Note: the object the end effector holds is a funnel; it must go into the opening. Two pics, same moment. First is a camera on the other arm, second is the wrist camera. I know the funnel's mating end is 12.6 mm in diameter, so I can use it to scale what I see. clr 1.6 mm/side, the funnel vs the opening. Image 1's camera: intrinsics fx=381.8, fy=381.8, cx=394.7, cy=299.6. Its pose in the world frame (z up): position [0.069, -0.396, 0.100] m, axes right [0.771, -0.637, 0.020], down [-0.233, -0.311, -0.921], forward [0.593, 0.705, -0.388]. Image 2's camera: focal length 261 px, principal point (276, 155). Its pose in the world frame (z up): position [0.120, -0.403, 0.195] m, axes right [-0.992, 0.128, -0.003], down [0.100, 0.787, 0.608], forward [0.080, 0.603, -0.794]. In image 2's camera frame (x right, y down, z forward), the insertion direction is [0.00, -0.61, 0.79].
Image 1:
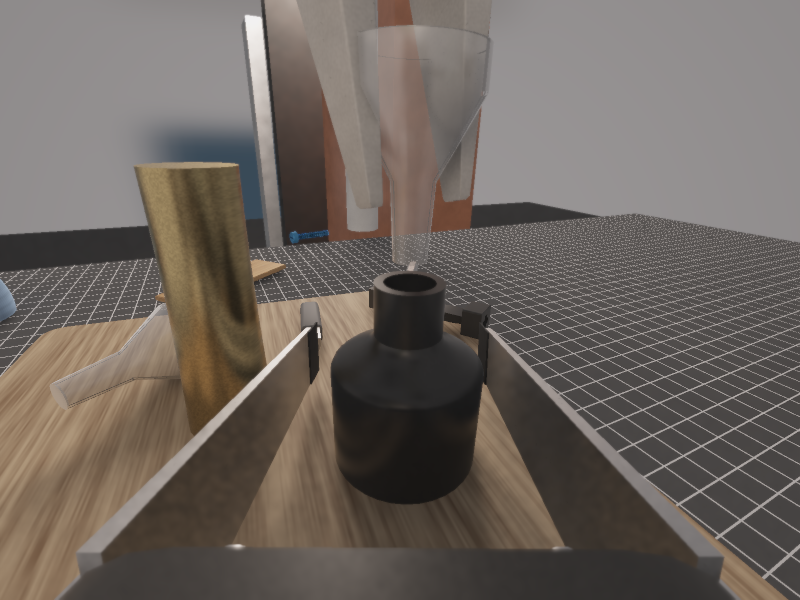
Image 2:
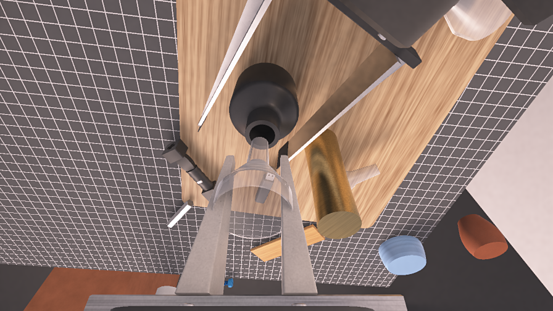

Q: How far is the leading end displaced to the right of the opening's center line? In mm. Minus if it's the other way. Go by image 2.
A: -1.0

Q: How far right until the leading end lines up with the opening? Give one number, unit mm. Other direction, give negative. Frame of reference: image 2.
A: 1.0

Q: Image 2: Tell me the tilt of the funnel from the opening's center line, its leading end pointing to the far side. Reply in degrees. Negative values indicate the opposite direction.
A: 0

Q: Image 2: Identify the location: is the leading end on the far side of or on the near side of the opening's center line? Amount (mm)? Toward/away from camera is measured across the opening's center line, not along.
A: Far side, 2.4 mm

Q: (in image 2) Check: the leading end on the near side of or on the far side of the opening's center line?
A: Far side
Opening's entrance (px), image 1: (409, 282)
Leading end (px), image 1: (409, 260)
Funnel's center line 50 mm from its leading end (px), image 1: (418, 62)
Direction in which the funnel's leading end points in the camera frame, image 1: [-0.03, 0.92, 0.39]
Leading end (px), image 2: (259, 144)
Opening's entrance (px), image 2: (262, 135)
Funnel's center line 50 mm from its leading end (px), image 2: (253, 208)
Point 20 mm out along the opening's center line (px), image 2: (260, 155)
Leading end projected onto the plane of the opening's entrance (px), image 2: (260, 138)
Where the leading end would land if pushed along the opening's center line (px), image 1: (409, 279)
